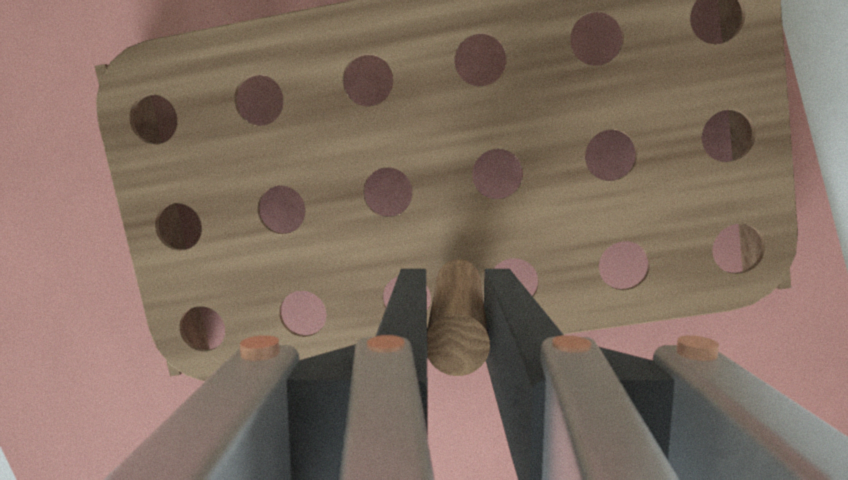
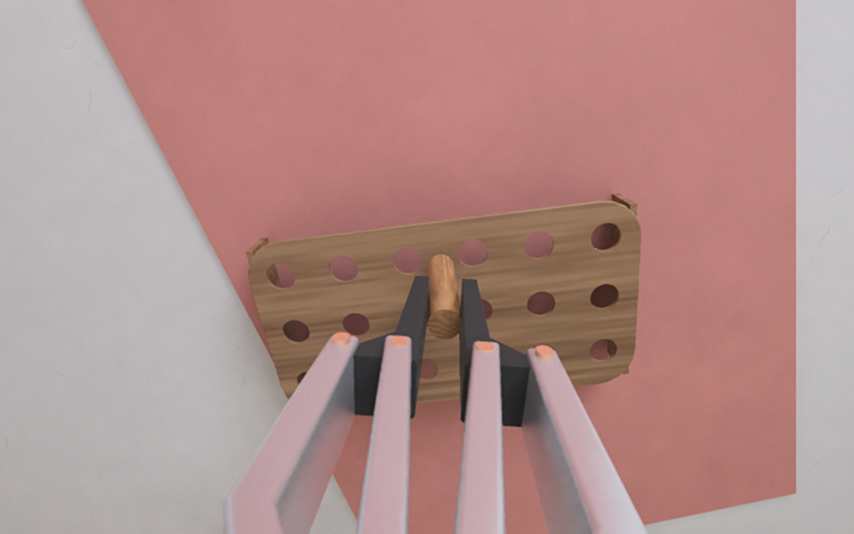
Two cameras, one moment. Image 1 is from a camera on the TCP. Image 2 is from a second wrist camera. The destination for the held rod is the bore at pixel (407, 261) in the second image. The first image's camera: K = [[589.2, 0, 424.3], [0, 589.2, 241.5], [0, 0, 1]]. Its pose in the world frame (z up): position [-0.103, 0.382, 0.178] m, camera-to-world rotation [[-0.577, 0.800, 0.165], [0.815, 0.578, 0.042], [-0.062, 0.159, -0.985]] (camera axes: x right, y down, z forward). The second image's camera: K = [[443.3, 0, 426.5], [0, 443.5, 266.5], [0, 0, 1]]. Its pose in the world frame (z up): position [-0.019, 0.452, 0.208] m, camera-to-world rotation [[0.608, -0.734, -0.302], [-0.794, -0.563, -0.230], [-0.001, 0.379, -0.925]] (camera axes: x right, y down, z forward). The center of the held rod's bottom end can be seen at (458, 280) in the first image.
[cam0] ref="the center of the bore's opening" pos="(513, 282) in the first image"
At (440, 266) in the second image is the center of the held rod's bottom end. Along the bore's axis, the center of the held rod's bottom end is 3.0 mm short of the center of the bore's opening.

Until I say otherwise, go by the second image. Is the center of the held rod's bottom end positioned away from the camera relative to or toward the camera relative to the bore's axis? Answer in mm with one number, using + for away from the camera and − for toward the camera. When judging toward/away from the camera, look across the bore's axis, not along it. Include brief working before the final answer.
The second image: tip at (440, 266), bore at (407, 261)
The first image: tip at (458, 280), bore at (513, 282)
Let g be the gap along the axis, d the offset away from the second image's camera, and s the offset to the right in the second image
s ≈ 14.8 mm
In the second image it looks 0.8 mm out along the axis: 0.37 g + 0.92 d - 0.09 s = 0.8
In the first image it looks -5.4 mm out along the axis: 0.24 g - 0.91 d - 0.34 s = -5.4
Solving: g = 2.9 mm, d = 1.2 mm
Answer: +1.2
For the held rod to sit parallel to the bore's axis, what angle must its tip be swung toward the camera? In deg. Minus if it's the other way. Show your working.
If it were straight, the held rod would be seen about 22° from end-on
It's seen about 22° from end-on
Its tail end leans 22 - 22 = 0°
Answer: 0
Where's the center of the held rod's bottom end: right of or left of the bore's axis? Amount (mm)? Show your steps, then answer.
Tip at (440, 266), bore at (407, 261)
Gap along the axis ≈ 3.0 mm
Pushed straight in, it lands at (440, 264)
Its miss has a component of 32.9 px right
Scale that way ≈ 2.23 px/mm
Offset = 32.9 / 2.23 = 14.8 mm
Answer: right, 14.8 mm
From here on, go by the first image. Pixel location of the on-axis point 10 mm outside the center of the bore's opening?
(517, 291)
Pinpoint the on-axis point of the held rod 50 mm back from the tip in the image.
(457, 342)
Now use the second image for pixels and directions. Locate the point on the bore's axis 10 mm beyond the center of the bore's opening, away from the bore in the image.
(406, 269)
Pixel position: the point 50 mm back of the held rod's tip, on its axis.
(444, 322)
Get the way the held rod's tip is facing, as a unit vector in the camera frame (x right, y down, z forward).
[0.00, -0.38, 0.93]
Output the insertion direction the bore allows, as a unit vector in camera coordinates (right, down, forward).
[0.00, -0.38, 0.93]
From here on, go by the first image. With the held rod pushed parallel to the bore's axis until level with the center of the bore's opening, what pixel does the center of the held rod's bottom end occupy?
(458, 278)
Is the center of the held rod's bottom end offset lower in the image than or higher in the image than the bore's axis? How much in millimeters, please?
higher, 0.9 mm
